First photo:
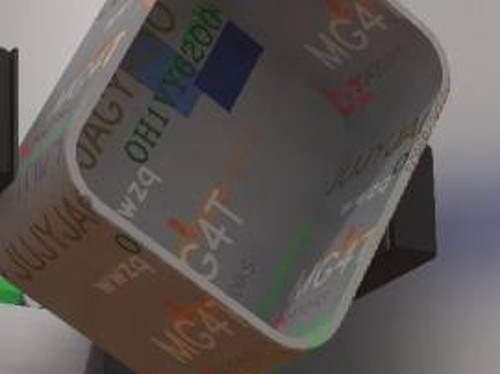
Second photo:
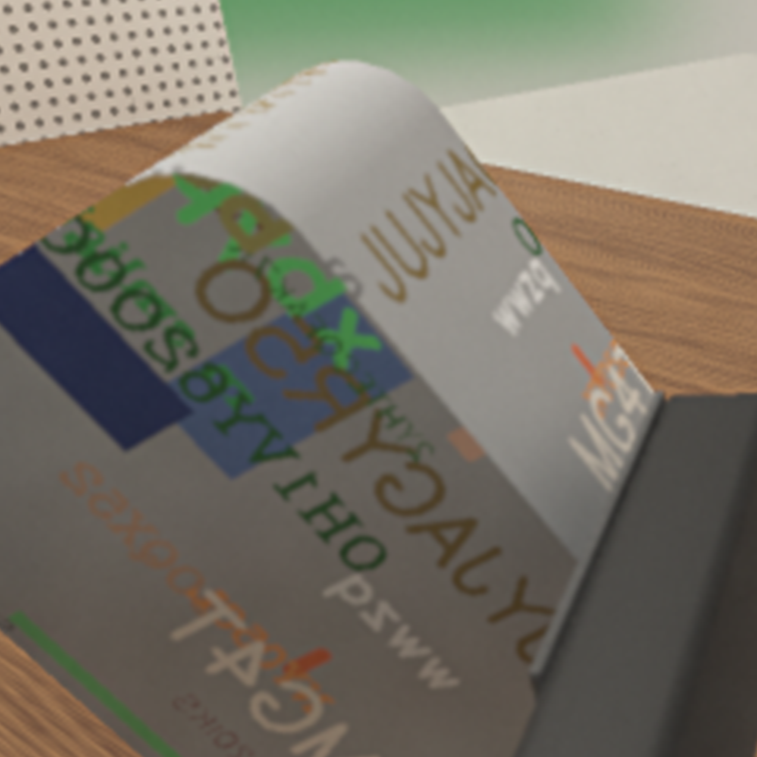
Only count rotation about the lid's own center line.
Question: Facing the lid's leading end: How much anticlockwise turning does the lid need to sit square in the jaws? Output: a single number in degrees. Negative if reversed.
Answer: 28

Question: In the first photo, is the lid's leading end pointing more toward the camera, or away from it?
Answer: toward
